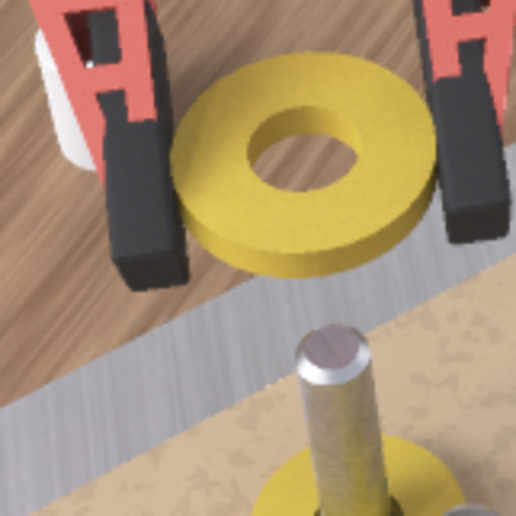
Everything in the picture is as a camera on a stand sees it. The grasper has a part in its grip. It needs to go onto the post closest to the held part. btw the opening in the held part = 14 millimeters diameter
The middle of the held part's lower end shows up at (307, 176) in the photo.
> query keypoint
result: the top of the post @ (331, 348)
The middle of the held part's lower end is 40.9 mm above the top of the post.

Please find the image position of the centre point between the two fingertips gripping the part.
(316, 249)
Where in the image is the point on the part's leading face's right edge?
(436, 156)
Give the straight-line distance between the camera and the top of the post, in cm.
34.1 cm
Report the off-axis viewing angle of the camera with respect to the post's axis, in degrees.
38
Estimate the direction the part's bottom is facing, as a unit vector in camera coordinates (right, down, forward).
[0.03, 0.74, 0.67]
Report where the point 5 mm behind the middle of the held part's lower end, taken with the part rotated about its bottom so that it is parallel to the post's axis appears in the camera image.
(303, 149)
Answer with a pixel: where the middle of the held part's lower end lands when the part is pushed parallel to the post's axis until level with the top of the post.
(336, 375)
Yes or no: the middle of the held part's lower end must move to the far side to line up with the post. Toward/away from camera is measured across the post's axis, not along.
Yes
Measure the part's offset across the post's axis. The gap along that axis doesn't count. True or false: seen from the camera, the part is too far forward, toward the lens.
True
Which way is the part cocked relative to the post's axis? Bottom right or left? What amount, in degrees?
1° left
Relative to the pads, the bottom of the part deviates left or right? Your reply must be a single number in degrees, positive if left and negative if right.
1
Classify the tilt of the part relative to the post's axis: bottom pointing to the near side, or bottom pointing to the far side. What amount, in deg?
0°
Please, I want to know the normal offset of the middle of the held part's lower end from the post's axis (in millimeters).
4.7
